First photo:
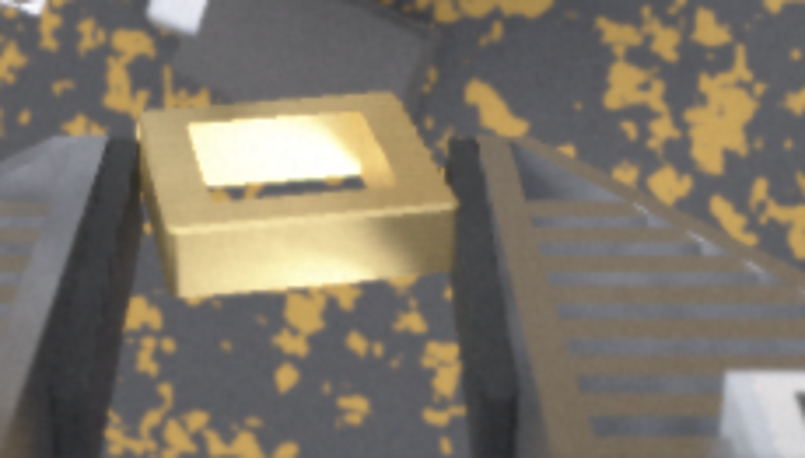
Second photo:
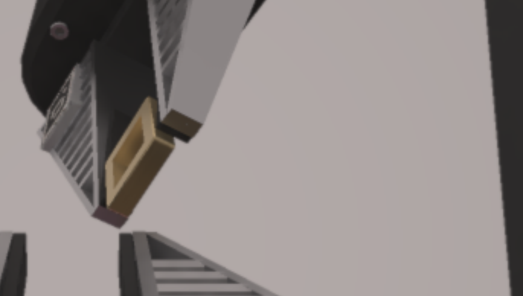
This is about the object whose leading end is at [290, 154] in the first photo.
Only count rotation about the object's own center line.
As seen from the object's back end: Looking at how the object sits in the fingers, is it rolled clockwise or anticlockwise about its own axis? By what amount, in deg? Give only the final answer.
11.3° clockwise
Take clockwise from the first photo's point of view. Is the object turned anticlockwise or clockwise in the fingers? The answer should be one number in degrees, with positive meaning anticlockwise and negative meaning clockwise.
11.3
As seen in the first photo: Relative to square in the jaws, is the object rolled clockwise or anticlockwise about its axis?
Anticlockwise
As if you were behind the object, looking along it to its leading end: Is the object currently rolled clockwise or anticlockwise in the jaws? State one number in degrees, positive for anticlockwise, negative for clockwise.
-11.3
